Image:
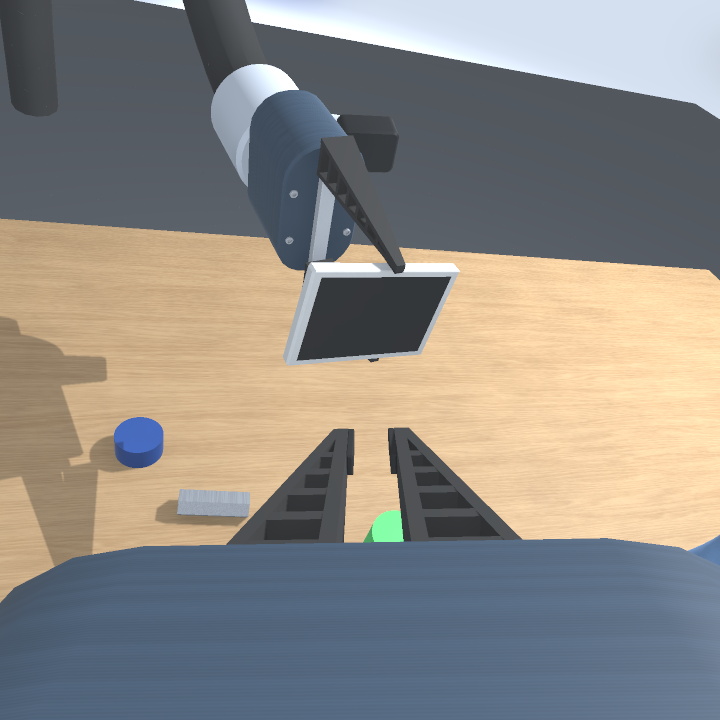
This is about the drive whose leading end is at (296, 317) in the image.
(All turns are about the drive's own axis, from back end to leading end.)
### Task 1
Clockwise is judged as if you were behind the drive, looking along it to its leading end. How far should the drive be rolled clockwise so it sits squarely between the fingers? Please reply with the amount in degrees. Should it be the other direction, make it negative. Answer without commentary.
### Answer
-5
